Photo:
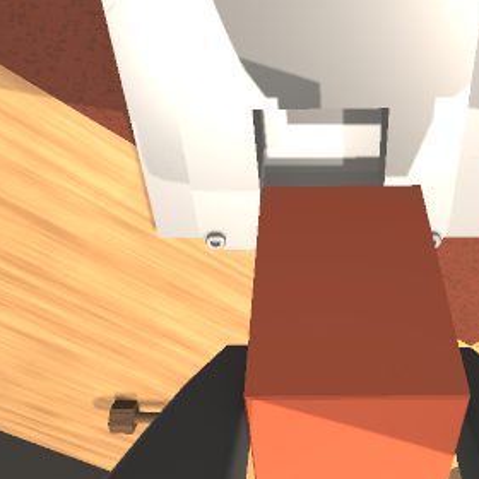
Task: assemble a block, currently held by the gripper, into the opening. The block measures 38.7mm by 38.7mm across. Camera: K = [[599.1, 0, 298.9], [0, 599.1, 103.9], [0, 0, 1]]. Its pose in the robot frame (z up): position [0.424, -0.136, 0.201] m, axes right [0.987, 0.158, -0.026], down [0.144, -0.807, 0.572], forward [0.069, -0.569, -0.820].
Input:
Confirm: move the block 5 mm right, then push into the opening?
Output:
No. That move goes the wrong way. Move the block 5 mm left. Then guide it straight in.

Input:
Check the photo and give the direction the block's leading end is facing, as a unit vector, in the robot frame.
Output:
[-0.02, 0.00, -1.00]

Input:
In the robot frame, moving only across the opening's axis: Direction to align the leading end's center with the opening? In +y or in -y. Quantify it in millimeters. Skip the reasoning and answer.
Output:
-y, 1 mm

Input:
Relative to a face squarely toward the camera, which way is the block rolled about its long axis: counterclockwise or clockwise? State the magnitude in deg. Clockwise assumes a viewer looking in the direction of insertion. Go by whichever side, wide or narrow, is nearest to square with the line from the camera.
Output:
clockwise, 3.7°

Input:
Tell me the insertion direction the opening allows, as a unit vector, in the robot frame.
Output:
[0.00, 0.00, -1.00]
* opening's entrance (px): (321, 161)
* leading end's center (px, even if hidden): (339, 239)
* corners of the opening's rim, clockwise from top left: (252, 109), (389, 108), (382, 207), (261, 208)
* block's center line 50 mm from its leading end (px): (352, 435)
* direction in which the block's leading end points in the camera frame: [0.00, -0.57, 0.82]
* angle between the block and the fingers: 20.5°
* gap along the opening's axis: 32 mm
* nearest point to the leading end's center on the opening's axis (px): (321, 240)
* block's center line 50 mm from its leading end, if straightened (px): (346, 435)
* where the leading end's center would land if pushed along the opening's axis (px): (336, 160)
